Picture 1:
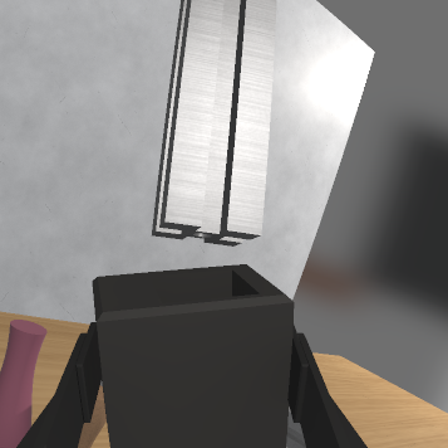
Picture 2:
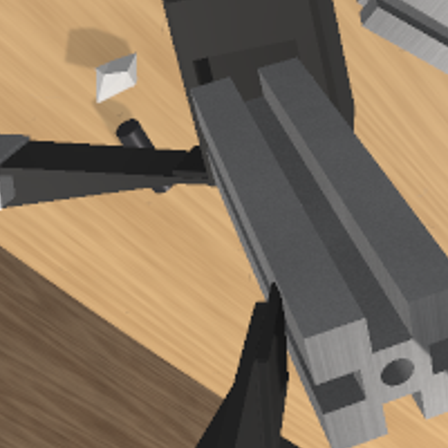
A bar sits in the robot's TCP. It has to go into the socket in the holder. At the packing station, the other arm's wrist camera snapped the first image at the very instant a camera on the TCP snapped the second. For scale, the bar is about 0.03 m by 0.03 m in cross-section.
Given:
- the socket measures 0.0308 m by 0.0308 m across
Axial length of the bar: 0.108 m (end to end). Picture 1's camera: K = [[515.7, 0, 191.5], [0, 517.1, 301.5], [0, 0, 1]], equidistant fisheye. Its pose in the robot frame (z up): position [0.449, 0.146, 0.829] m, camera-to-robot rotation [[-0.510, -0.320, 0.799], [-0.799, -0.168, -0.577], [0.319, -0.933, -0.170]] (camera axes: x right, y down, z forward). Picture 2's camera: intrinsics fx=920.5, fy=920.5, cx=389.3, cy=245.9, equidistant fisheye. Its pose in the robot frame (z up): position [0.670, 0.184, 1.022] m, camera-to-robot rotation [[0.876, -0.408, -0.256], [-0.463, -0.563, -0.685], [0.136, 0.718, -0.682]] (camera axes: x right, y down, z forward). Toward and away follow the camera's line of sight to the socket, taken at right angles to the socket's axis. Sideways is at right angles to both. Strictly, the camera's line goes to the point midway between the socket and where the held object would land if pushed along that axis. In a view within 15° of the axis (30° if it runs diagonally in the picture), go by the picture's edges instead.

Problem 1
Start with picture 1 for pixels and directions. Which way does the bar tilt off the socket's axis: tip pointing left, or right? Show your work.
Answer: Tip at (202,235)
50 mm back along its center line: (216,95)
If it were straight, that would be at (198,80)
The difference has a component of 18.4 px right
At about 3.03 px/mm, that's 18.4 / 3.03 = 6.1 mm
Its tail end leans asin(6.1 / 50) = 7° that way, so its tip points left
Answer: Left
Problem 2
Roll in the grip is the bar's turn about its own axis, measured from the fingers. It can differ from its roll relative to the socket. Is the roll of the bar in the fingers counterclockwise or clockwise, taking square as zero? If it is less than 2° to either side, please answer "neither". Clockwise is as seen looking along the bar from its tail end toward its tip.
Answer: Counterclockwise
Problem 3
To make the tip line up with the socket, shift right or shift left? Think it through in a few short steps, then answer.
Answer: Tip at (202,235), socket at (200,284)
Gap along the axis ≈ 16.1 mm
Pushed straight in, it lands at (203,282)
Its miss has a component of 3.3 px right
Scale that way ≈ 3.0 px/mm
Offset = 3.3 / 3.0 = 1.1 mm
Answer: Left
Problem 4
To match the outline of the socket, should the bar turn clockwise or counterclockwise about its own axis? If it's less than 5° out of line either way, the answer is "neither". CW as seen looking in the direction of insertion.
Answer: neither
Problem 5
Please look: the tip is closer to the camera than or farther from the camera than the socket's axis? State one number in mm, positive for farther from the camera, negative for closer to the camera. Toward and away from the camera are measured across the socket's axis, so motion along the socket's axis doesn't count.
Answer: 1.9
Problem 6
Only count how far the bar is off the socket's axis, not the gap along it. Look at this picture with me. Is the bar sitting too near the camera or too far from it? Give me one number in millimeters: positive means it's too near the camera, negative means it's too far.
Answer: -1.9 mm
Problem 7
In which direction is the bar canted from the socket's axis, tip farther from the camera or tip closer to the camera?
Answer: Closer
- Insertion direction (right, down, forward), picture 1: [0.03, 0.95, 0.32]
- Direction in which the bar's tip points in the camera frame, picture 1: [-0.10, 0.99, -0.03]
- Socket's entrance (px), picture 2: (255,100)
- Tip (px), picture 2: (255,121)
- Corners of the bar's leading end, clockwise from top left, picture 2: (190,88), (297,57), (315,151), (215,182)
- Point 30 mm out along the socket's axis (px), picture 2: (241,133)
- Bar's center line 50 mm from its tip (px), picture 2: (305,211)
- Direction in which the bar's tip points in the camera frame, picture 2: [-0.35, -0.53, 0.77]
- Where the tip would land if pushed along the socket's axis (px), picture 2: (262,103)
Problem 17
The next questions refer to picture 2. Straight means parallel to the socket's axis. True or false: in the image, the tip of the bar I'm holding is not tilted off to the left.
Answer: False
